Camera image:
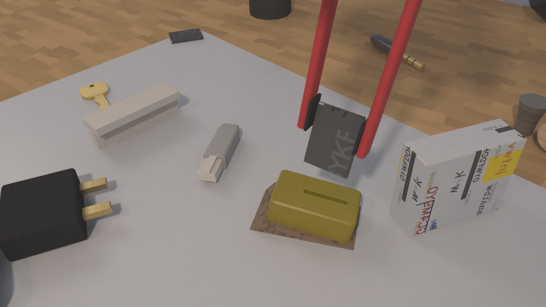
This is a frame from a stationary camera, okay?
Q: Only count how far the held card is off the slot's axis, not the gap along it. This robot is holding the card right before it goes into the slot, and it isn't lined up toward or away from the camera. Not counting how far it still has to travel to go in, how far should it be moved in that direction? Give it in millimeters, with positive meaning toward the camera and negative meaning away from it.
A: -5.7 mm

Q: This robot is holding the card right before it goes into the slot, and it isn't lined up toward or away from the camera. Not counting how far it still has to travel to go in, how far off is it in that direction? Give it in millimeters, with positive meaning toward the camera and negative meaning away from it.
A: +5.7 mm

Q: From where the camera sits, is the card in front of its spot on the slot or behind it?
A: in front

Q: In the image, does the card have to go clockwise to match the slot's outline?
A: No.

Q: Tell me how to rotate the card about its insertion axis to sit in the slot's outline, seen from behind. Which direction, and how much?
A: Counterclockwise, 18 degrees

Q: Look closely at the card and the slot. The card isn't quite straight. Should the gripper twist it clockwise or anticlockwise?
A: anticlockwise

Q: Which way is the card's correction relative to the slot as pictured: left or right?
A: Right

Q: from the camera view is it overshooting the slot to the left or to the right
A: to the left

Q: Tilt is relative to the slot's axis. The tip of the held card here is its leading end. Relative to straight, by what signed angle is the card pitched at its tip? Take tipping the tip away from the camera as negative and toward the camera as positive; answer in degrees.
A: +20°

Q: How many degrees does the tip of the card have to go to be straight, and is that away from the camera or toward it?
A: 20°, away from the camera

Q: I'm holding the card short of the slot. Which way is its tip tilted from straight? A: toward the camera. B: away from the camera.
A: A
